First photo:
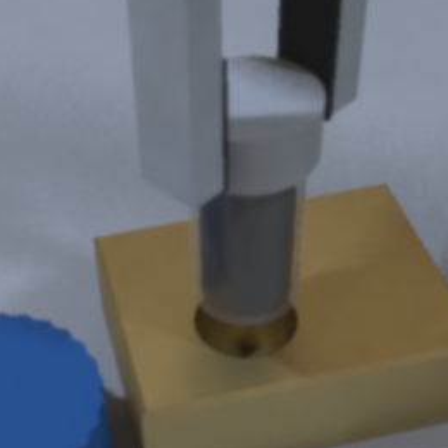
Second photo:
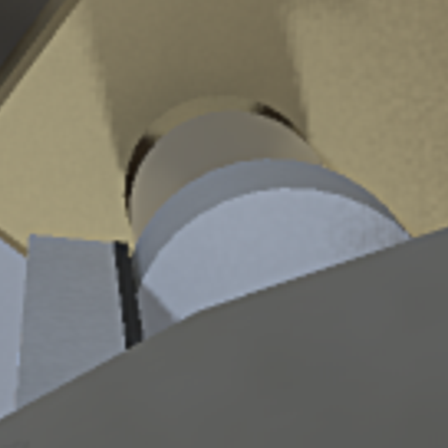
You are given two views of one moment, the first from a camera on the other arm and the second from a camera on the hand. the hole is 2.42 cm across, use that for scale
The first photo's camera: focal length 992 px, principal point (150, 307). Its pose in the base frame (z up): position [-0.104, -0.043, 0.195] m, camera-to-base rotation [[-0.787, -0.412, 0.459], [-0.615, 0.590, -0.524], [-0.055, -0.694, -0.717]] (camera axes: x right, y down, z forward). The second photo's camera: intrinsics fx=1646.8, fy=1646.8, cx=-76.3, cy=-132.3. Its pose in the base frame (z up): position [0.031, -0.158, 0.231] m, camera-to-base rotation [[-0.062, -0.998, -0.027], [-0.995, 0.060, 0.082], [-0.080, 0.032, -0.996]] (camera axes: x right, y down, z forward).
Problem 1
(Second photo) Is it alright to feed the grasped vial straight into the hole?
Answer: Yes. It's lined up and straight, so push it straight in.
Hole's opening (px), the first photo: (245, 319)
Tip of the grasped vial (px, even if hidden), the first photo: (245, 290)
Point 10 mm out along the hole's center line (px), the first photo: (246, 288)
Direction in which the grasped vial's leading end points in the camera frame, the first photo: [0.06, 0.69, 0.72]
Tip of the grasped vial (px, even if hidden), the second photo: (231, 209)
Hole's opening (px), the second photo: (222, 192)
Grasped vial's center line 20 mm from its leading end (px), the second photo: (250, 254)
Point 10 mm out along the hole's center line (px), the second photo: (231, 212)
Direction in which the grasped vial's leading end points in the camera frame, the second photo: [0.08, -0.03, 1.00]
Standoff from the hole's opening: 9.3 mm
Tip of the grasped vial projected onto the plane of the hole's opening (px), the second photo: (223, 191)
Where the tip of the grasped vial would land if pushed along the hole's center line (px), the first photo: (245, 318)
